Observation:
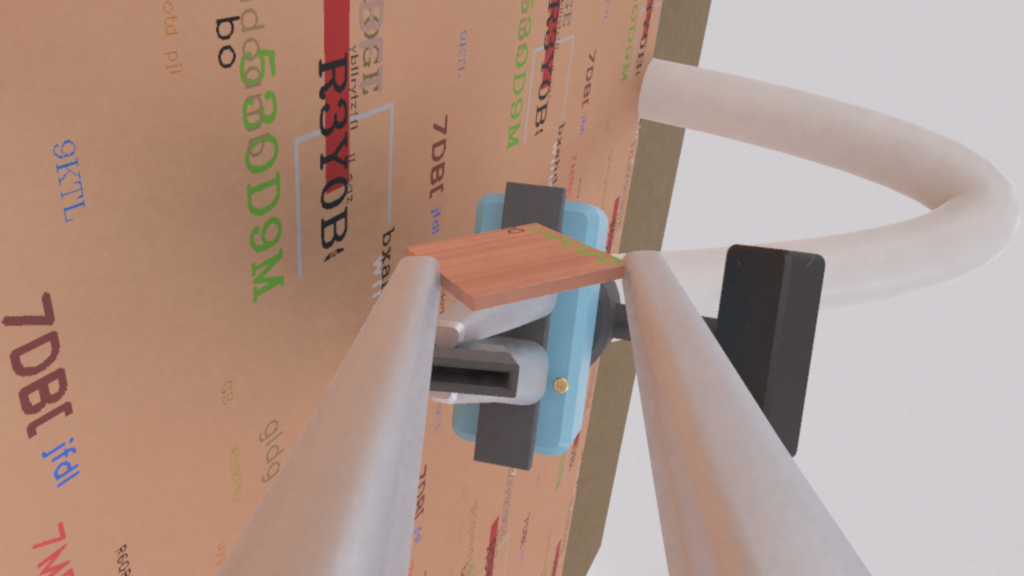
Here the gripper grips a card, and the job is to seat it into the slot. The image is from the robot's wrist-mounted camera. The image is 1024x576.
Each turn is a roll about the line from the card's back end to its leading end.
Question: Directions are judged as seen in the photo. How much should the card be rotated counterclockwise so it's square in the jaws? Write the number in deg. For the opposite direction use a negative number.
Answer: -4
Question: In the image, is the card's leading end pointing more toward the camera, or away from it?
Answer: away
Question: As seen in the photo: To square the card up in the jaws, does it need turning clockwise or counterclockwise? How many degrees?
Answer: clockwise, 4°
